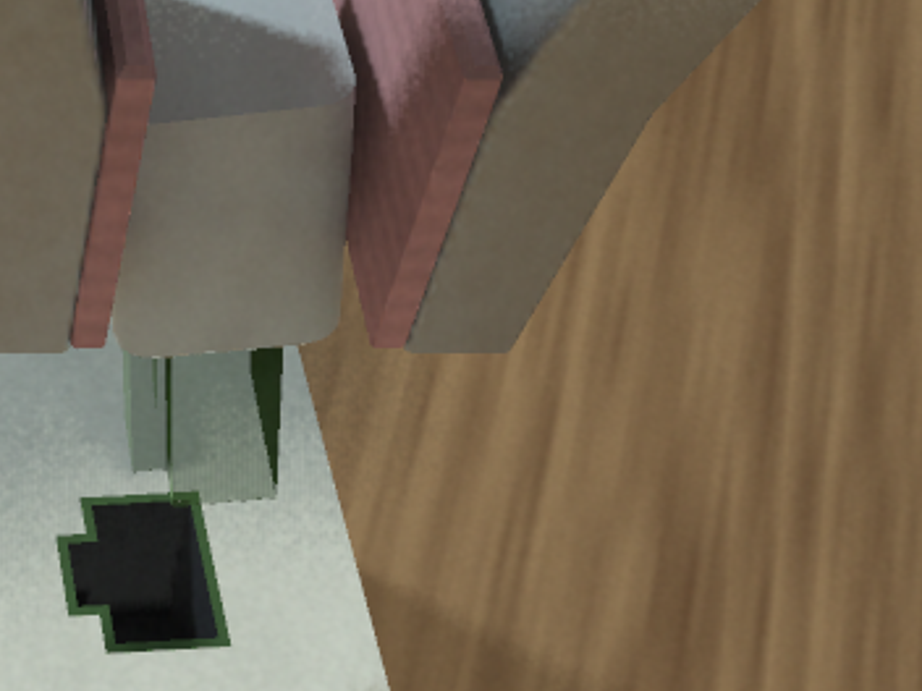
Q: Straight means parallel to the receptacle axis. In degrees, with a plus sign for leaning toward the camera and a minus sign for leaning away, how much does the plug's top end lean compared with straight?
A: -2°
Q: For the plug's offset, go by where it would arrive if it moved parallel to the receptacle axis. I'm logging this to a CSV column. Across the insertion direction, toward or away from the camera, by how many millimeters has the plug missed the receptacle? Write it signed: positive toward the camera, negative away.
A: -0.9
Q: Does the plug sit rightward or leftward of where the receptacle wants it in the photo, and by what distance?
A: Rightward, 2.4 mm
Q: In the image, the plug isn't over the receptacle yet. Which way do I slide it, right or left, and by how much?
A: Left, 2.4 mm
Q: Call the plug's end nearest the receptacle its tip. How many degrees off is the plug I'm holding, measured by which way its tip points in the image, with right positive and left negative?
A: 6°
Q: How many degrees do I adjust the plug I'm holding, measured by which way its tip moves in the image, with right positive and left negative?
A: -6°
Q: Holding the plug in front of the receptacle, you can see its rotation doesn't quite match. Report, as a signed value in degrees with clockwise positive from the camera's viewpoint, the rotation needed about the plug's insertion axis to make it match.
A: -2 degrees
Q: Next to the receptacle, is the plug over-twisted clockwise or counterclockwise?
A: clockwise
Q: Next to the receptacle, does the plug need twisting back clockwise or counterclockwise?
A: counterclockwise
